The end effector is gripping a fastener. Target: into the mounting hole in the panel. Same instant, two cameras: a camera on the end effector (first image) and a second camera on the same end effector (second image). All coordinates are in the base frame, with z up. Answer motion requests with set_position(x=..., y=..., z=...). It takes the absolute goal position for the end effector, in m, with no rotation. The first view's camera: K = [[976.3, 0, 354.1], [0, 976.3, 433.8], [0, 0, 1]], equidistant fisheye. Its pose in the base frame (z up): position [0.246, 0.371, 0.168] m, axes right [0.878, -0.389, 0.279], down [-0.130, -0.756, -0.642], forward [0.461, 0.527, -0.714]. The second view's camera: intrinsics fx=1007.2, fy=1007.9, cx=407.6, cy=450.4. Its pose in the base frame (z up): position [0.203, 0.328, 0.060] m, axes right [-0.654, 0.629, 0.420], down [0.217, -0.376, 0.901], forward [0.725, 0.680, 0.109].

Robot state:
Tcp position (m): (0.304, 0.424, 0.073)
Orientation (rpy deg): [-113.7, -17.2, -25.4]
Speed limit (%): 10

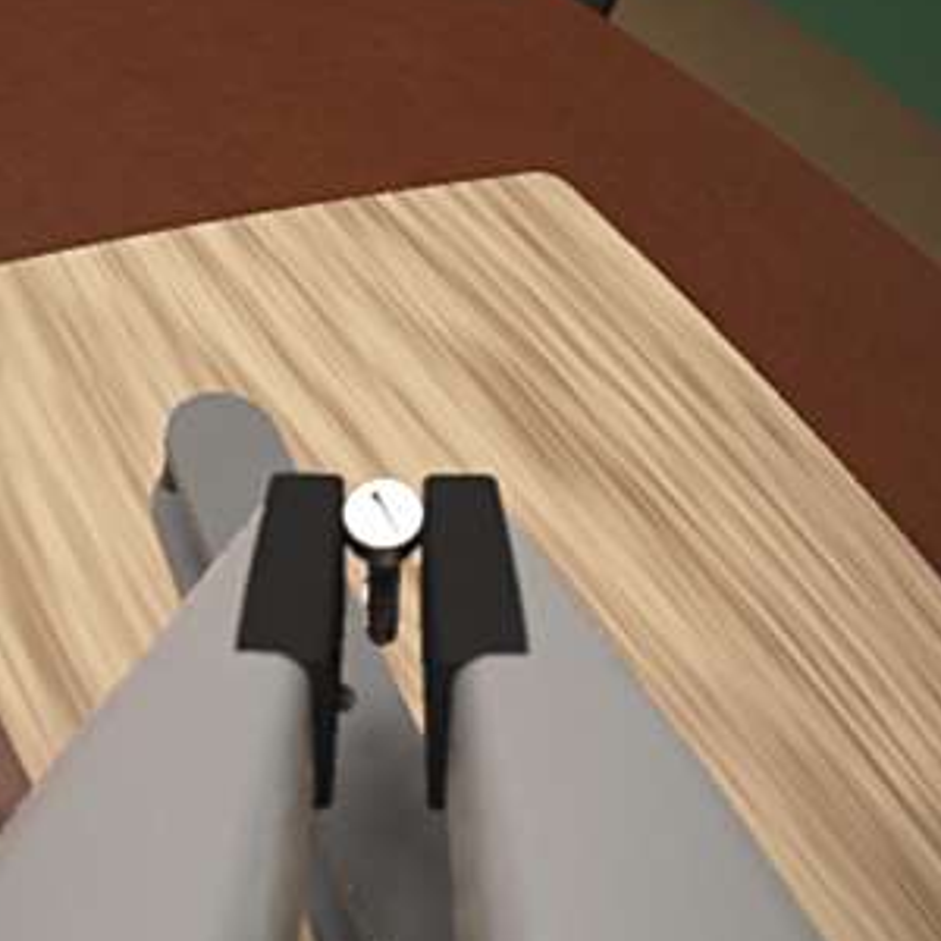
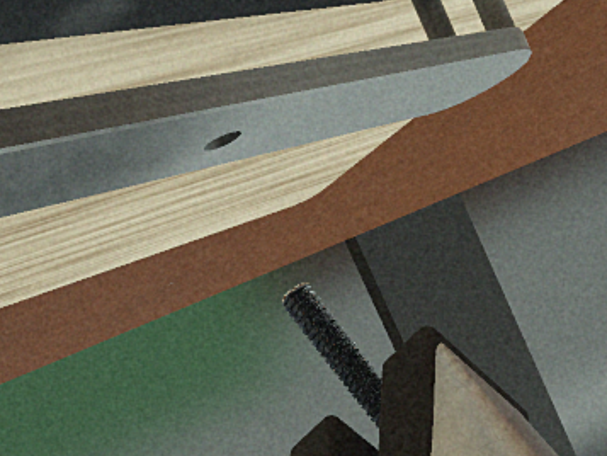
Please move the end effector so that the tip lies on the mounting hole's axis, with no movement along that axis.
set_position(x=0.304, y=0.424, z=0.073)
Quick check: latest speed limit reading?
10%
